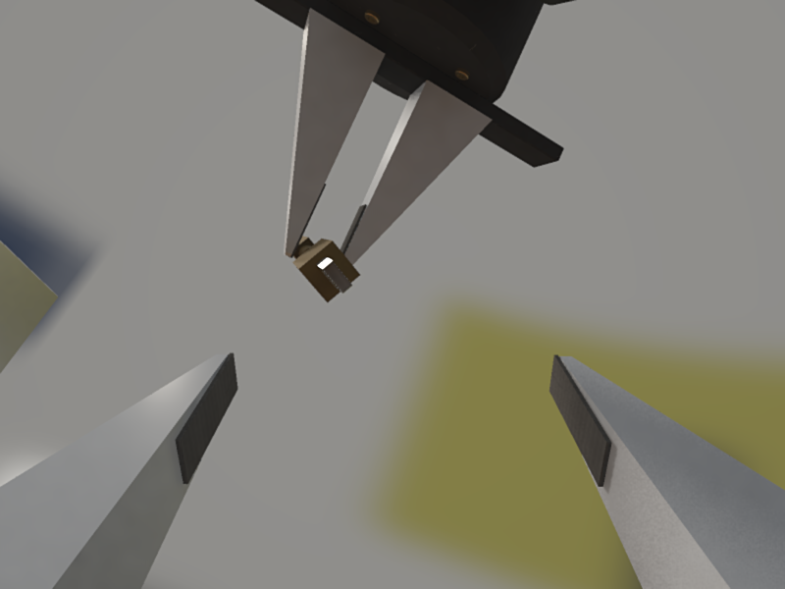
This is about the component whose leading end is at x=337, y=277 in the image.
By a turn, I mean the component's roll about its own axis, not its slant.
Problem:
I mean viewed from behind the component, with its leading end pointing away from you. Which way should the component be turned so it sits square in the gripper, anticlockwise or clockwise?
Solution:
clockwise
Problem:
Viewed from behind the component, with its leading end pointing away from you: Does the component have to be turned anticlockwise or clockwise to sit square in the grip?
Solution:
clockwise
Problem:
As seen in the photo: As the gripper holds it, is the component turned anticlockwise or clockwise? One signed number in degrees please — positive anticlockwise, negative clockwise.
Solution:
-25
